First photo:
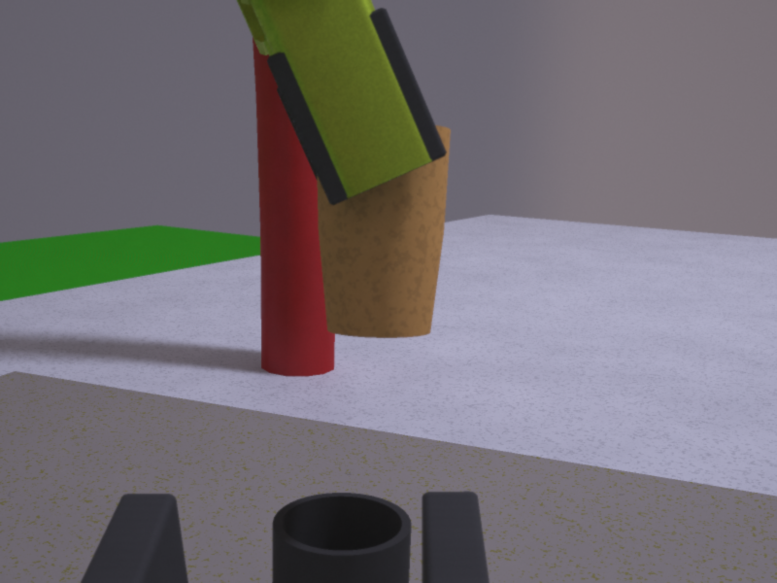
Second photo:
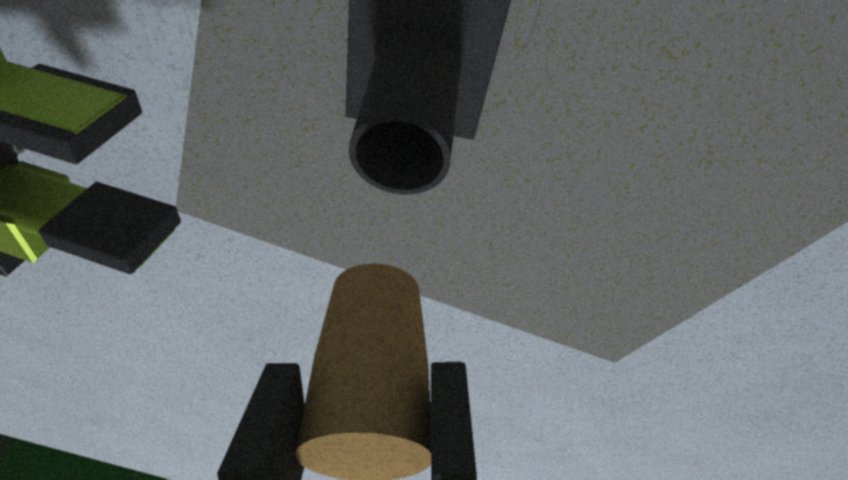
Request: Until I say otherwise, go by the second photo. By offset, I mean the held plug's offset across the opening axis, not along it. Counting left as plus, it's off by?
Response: -1.0 mm
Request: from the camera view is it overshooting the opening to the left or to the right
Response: to the right
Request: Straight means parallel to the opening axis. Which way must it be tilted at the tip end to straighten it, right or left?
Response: right
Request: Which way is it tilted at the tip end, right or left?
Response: left
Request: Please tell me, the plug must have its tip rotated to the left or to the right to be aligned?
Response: To the right.
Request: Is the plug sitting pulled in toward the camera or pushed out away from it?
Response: Pushed out away from the camera, 6.2 mm.
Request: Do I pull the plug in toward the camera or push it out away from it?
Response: Pull it in toward the camera, 6.2 mm.
